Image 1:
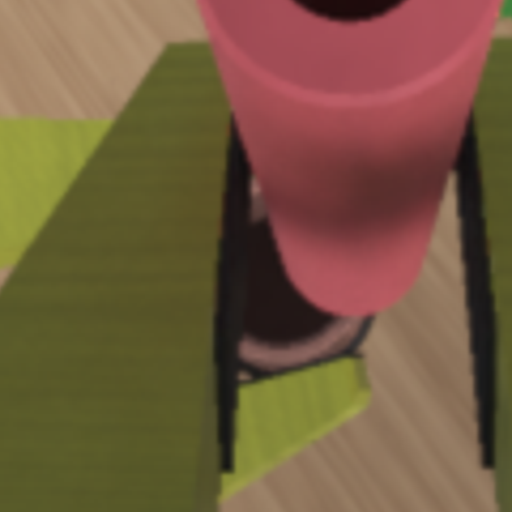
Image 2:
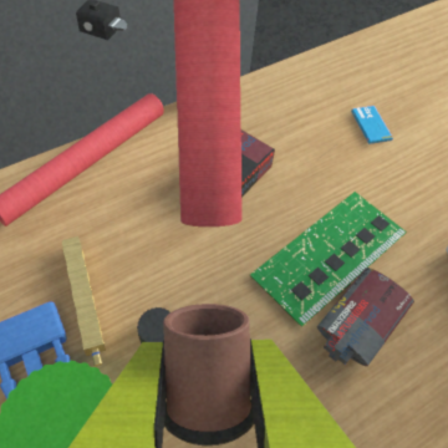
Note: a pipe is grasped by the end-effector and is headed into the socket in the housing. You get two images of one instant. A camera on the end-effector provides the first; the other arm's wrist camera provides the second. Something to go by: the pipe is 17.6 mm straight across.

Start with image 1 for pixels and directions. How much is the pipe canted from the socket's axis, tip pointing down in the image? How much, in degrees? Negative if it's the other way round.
0
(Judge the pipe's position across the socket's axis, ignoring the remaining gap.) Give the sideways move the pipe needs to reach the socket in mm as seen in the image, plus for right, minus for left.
-9.7 mm
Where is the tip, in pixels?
(353, 237)
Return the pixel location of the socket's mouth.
(281, 263)
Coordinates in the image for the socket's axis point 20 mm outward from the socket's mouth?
(275, 245)
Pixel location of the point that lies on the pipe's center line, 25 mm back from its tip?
(353, 208)
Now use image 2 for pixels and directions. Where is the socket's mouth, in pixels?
(206, 319)
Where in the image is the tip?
(211, 220)
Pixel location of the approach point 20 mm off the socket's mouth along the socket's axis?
(204, 249)
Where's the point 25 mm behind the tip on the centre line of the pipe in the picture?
(209, 132)
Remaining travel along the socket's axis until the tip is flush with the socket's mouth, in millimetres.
26.0 mm
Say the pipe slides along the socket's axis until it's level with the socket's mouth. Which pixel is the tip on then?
(213, 306)
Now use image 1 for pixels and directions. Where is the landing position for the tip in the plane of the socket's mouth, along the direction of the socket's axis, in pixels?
(354, 261)
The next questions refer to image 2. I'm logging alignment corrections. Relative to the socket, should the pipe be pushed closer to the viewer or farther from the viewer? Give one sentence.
It should be pushed closer to the viewer.
